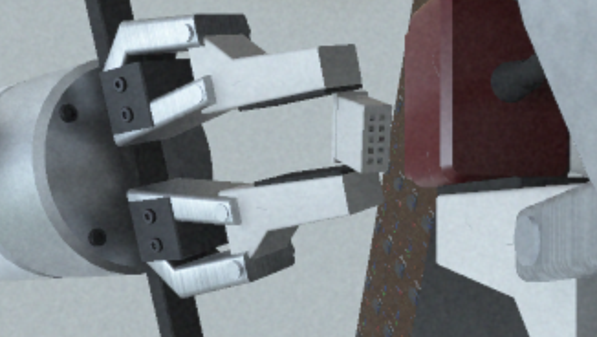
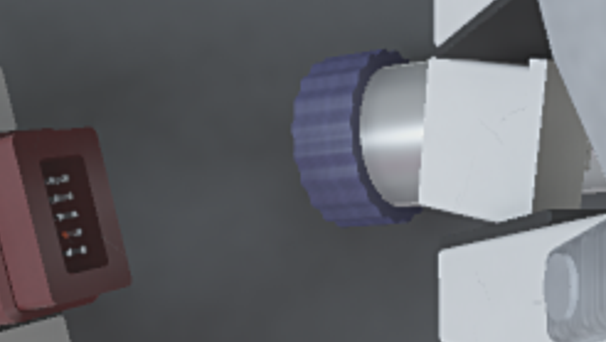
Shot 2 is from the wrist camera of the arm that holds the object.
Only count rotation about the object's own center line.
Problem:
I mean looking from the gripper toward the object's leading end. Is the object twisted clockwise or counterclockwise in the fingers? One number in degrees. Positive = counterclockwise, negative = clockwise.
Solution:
8
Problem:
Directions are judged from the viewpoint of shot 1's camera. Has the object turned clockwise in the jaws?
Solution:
yes
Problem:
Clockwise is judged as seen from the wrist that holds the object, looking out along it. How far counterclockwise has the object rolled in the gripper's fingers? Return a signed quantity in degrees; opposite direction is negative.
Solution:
8
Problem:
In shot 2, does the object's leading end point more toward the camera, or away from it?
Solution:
away
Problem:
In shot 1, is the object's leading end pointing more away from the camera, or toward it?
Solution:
toward
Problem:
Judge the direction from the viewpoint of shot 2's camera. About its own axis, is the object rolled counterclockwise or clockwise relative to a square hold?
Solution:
counterclockwise
